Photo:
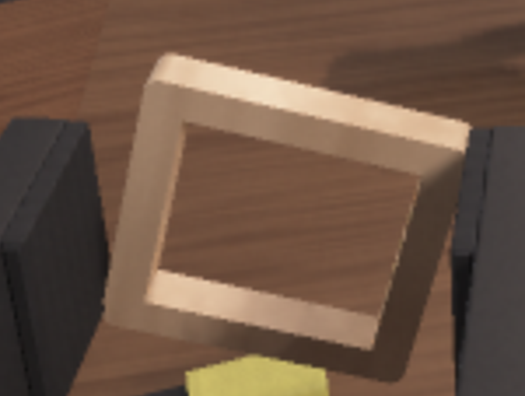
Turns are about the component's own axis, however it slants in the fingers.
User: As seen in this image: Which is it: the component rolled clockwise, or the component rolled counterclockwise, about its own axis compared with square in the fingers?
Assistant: Clockwise

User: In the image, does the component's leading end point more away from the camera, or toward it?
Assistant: Away

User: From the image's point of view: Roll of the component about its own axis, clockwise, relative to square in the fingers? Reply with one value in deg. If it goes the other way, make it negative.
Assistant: 15

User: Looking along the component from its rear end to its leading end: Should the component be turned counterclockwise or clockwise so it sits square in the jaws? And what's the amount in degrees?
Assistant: 15° counterclockwise
